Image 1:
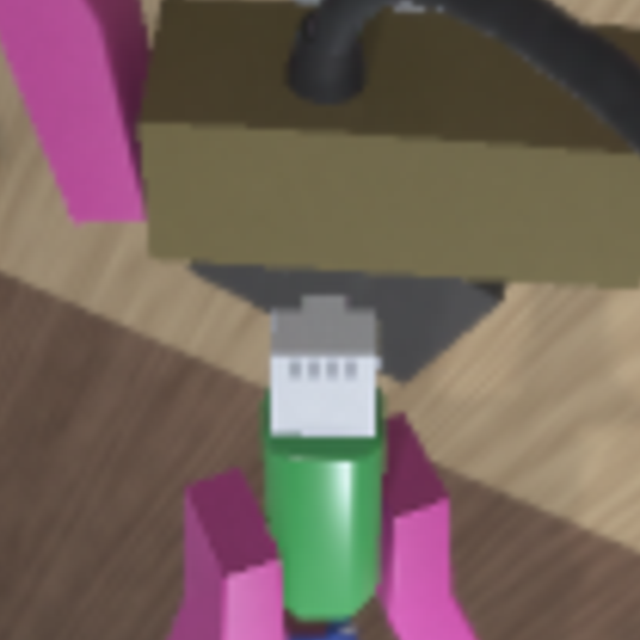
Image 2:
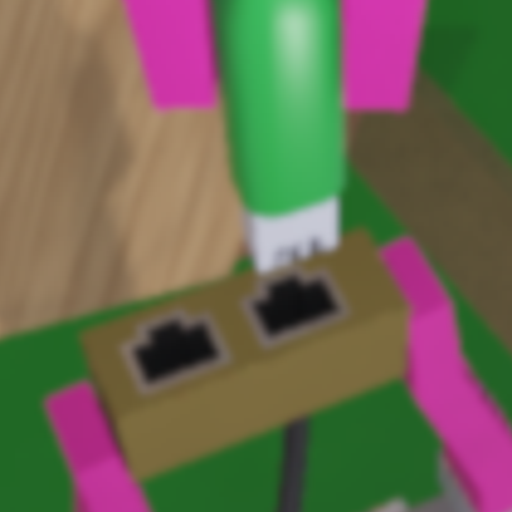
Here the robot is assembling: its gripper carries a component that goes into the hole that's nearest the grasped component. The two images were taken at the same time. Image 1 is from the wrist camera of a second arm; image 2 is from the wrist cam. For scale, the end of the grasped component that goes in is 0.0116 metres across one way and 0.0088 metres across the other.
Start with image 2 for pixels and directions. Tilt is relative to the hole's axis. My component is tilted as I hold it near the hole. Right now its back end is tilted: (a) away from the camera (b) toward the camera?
b

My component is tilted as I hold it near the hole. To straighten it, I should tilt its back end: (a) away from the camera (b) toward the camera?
a

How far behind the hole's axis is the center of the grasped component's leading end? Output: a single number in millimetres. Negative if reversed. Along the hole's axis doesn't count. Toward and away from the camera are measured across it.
-1

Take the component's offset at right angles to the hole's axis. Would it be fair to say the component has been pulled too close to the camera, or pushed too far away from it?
pulled
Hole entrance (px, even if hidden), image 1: (320,214)
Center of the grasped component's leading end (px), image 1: (323,332)
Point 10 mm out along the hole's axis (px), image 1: (317,276)
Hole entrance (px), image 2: (295,307)
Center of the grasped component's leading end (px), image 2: (289,241)
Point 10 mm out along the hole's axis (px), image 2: (293,268)
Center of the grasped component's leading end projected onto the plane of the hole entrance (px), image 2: (292,315)
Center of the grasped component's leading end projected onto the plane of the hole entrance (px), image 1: (328,223)
